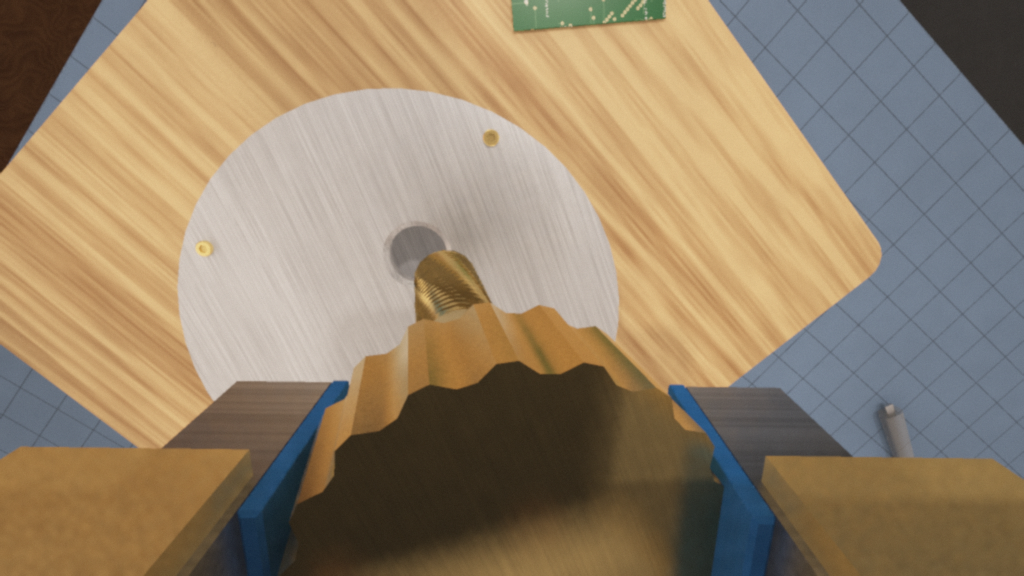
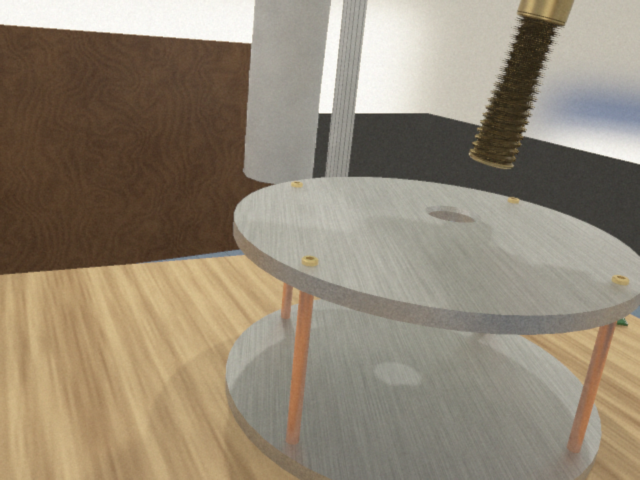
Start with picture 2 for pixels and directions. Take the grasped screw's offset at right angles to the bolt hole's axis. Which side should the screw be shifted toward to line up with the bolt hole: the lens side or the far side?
the far side

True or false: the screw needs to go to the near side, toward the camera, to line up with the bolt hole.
False

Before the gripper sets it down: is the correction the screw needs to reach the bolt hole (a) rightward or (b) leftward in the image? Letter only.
b

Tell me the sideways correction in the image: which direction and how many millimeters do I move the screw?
Left, 12 mm

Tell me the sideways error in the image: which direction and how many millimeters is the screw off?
Right, 12 mm

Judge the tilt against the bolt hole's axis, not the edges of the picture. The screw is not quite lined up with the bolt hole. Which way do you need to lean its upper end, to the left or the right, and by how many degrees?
To the left, 8°
